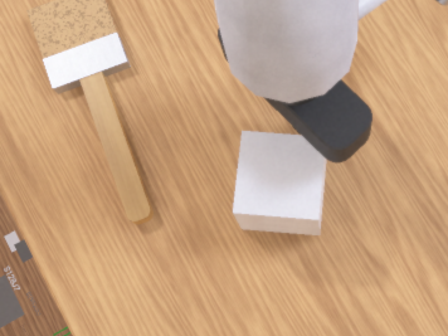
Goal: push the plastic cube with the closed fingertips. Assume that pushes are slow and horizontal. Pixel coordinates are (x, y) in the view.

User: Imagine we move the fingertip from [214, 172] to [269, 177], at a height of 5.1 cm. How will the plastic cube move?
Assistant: It slides along with almost no turn.
